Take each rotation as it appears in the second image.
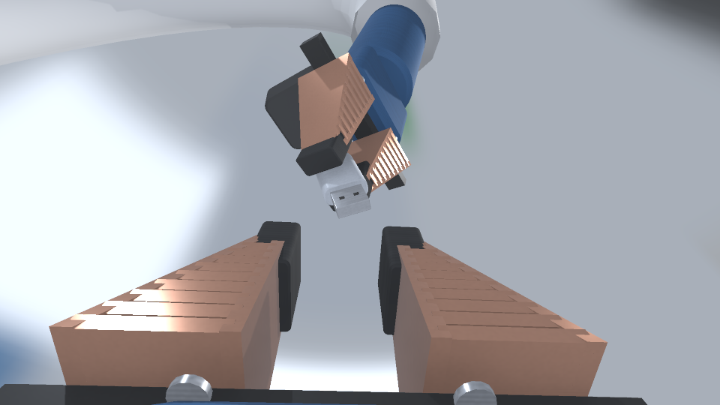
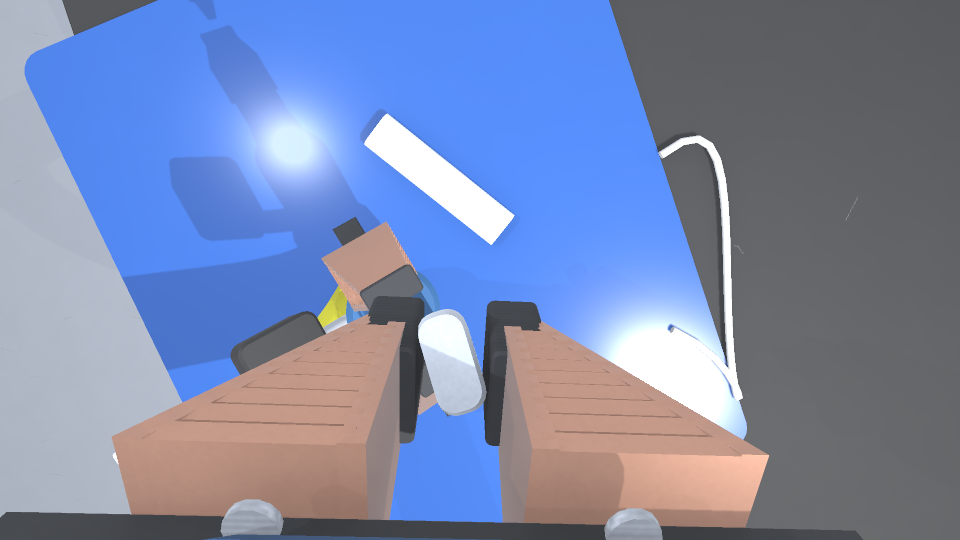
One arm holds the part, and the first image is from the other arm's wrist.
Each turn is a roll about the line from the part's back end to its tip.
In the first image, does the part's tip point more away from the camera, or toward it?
toward

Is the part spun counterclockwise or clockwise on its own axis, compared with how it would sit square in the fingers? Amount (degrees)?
counterclockwise, 19 degrees
